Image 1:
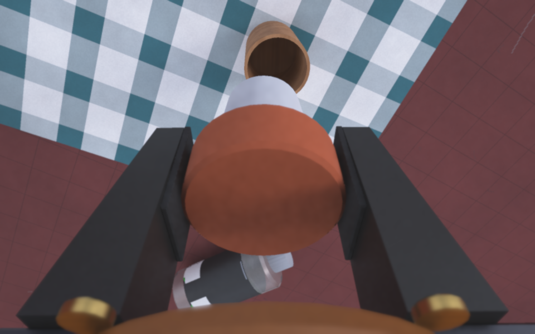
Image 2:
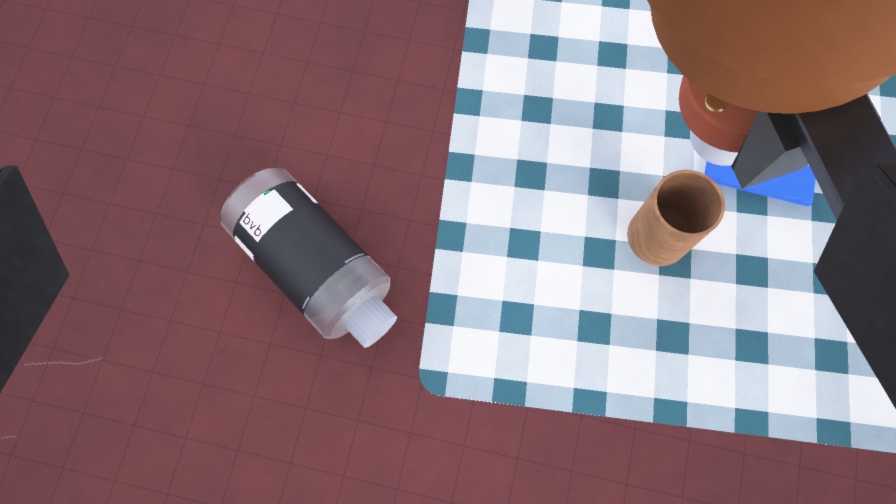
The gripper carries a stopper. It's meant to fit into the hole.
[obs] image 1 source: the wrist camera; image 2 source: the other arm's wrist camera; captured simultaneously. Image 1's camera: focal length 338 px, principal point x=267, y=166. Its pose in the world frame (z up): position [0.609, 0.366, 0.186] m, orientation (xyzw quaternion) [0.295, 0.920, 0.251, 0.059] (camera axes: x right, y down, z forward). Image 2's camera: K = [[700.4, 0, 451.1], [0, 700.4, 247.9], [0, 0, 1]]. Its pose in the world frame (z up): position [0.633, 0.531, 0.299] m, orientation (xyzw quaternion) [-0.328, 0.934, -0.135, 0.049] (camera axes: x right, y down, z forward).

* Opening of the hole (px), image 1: x=277, y=69
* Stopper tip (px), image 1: x=263, y=109
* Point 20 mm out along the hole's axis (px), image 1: x=280, y=82
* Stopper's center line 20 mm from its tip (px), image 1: x=263, y=150
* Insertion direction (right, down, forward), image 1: [-0.04, -0.50, 0.87]
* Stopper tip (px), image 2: x=724, y=134
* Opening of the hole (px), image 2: x=689, y=202
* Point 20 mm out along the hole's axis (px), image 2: x=707, y=183
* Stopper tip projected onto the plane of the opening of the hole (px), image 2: x=680, y=186
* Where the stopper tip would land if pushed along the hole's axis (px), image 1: x=260, y=70
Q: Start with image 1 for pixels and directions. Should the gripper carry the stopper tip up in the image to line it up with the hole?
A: Yes
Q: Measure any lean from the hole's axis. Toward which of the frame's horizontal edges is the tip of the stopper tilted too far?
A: Toward the top edge
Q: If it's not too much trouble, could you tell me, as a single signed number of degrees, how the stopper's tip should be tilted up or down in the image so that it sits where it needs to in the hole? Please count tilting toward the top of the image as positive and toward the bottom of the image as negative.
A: -11°
